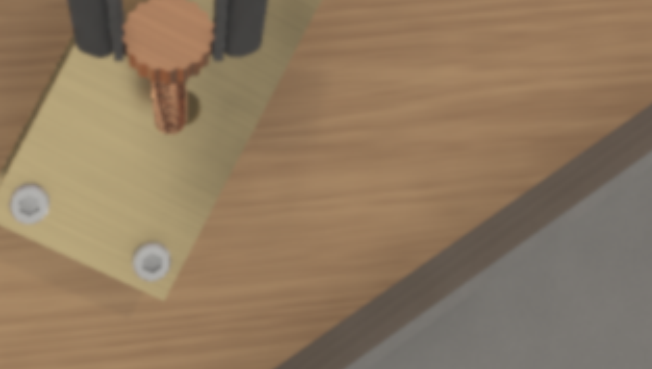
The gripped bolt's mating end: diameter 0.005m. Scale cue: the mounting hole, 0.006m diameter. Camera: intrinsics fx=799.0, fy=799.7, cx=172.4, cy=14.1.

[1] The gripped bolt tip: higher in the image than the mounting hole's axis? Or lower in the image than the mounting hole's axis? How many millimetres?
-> 0.2 mm higher
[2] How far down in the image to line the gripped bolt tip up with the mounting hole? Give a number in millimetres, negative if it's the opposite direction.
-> 0.2
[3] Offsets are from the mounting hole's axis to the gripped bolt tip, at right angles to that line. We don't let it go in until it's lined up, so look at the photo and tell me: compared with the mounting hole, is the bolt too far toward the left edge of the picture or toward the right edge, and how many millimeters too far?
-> Toward the left edge, 4.1 mm
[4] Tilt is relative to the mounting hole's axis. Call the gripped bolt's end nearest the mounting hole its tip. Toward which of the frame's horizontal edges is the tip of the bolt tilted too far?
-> Toward the bottom edge
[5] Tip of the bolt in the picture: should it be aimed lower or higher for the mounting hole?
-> higher
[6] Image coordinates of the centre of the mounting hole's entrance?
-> (183, 108)
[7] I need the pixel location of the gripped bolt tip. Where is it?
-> (170, 121)
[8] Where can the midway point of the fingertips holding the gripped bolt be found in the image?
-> (168, 47)
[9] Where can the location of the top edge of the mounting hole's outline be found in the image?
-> (183, 90)
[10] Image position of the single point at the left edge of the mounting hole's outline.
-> (166, 108)
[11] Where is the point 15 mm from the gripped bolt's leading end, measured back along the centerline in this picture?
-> (169, 68)
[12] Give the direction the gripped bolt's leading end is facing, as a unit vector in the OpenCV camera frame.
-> [0.01, 0.59, 0.81]
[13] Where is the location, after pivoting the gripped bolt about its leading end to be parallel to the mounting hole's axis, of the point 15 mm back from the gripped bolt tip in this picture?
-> (186, 143)
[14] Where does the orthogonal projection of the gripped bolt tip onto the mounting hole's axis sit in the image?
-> (196, 121)
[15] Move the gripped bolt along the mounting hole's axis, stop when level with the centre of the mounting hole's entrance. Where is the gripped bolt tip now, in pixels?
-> (159, 107)
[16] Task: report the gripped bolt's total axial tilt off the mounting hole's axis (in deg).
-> 41.1
